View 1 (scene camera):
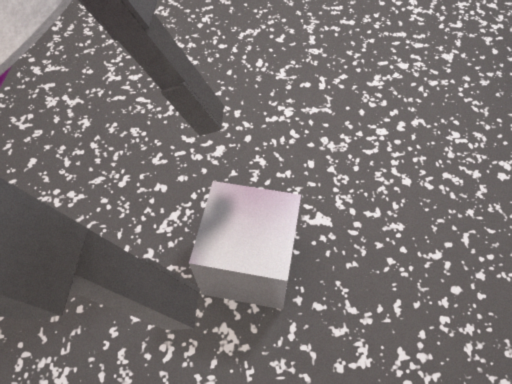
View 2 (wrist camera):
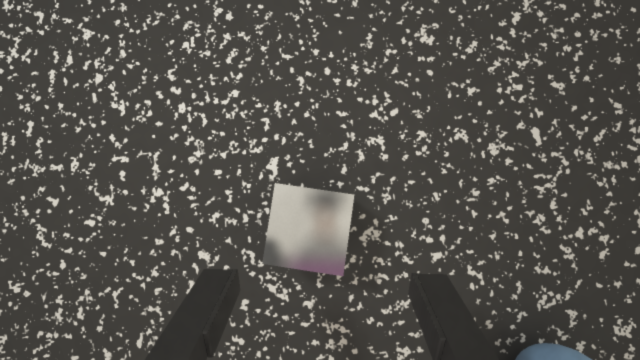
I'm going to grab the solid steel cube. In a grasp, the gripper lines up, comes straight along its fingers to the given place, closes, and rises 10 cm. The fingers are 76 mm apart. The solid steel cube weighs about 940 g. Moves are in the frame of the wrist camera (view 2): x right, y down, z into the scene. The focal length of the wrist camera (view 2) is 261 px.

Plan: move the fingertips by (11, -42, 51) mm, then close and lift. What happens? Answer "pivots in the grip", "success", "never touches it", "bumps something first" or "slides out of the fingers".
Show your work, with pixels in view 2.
Open fingertips: (281, 184) and (399, 185)
Their height above the table: 41 mm
Way in: a finger hits the solid steel cube at (277, 198).
Answer: bumps something first

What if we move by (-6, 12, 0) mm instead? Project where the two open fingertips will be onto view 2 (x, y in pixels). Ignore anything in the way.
(226, 304) and (396, 309)

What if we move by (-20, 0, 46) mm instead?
(230, 251) and (351, 253)

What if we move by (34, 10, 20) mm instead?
(315, 284) and (461, 287)

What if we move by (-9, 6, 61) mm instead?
(254, 254) and (365, 256)

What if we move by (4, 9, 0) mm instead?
(247, 300) and (417, 304)

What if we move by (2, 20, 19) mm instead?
(253, 303) and (399, 307)

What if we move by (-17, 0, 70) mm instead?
(246, 242) and (352, 244)

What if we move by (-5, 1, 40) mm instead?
(251, 256) and (378, 259)
